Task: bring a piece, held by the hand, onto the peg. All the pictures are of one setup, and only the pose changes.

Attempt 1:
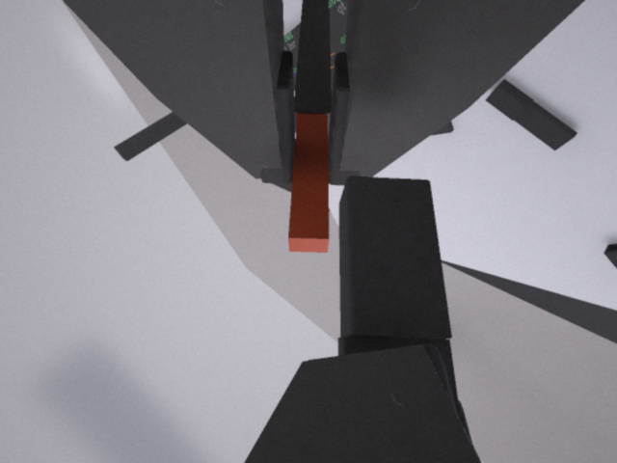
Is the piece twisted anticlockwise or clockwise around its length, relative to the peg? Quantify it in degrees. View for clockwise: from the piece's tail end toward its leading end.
Clockwise, 2°
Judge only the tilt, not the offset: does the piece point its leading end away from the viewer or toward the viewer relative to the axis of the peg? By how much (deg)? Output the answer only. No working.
Toward, 11°
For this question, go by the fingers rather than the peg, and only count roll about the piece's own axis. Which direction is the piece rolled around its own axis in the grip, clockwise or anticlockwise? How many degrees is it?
Clockwise, 30°
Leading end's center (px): (380, 192)
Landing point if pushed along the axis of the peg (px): (380, 187)
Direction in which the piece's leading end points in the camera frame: [0.02, -0.93, 0.37]

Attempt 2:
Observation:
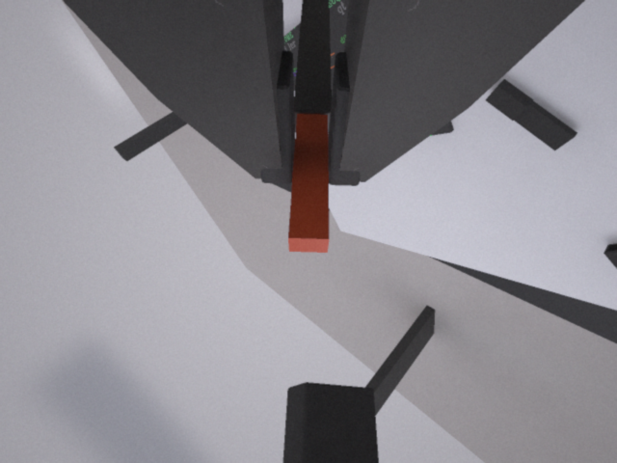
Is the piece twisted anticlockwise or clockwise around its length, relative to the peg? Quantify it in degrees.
Clockwise, 20°
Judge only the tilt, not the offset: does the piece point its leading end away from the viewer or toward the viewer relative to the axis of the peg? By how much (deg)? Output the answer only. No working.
0°
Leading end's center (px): (329, 387)
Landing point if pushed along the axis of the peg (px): (328, 251)
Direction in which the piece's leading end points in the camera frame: [0.04, -0.84, 0.54]

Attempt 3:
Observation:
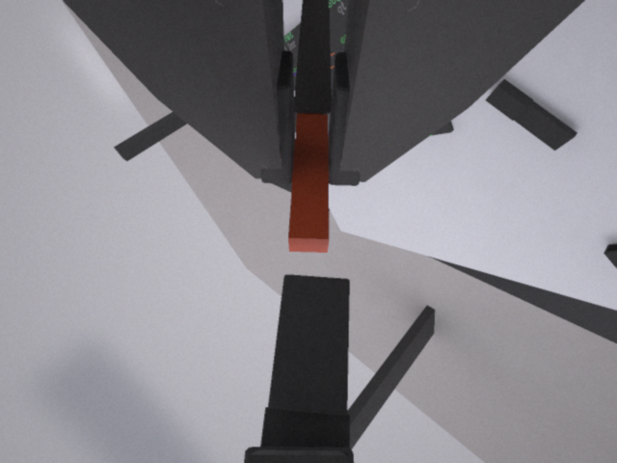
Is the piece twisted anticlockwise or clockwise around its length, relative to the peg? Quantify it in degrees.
Anticlockwise, 1°
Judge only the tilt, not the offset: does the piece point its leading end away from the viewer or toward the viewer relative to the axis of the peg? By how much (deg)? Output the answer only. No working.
Toward, 5°
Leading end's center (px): (316, 284)
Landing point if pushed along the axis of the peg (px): (317, 246)
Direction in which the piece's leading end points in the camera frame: [0.08, -0.88, 0.46]

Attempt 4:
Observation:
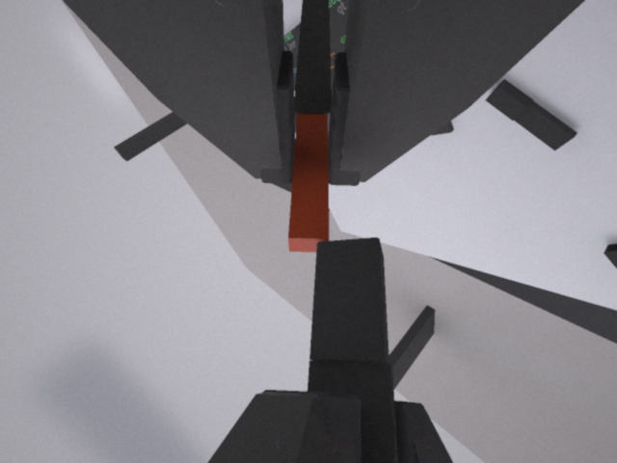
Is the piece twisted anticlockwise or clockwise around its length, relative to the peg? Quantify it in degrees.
Anticlockwise, 18°
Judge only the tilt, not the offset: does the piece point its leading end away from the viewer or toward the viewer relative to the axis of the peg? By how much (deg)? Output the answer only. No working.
Toward, 3°
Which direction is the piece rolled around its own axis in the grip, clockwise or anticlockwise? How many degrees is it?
Clockwise, 29°
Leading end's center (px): (351, 249)
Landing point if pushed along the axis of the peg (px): (350, 243)
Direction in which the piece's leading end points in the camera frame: [0.07, -0.87, 0.49]
